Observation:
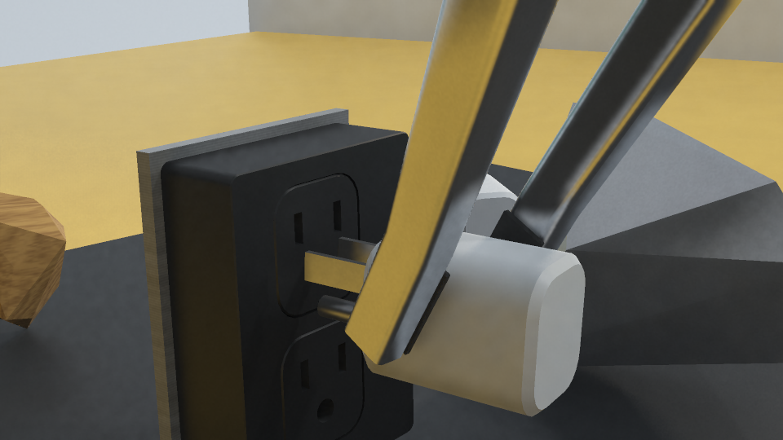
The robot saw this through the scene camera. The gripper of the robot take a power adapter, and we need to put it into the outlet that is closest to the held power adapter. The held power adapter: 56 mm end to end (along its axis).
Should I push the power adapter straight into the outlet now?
Not yet. Swing the power adapter's tail end 8 deg toward the camera, pivoting on its tip. Shift the power adapter 0.74 cm up in the image and 0.26 cm away from the camera. Then guide it straight in.
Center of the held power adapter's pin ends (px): [322, 280]
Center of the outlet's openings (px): [319, 244]
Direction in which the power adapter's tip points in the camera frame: [-0.85, -0.17, 0.49]
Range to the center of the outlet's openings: 24.9 cm
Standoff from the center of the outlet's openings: 0.55 cm
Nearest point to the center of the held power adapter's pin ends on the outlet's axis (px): [337, 249]
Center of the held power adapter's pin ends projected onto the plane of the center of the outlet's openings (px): [303, 275]
